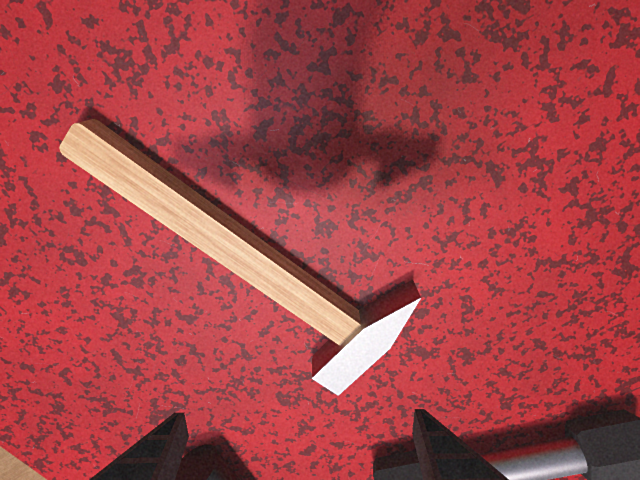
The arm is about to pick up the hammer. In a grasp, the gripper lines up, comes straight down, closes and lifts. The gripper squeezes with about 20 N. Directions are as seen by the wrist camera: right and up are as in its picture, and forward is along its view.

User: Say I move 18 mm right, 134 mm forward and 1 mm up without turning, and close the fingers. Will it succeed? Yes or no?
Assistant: Yes

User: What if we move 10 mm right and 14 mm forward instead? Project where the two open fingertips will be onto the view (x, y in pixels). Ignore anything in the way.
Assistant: (225, 407) and (432, 405)

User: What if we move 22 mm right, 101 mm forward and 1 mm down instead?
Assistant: (280, 347) and (411, 346)

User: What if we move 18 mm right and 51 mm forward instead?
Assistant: (261, 374) and (426, 372)
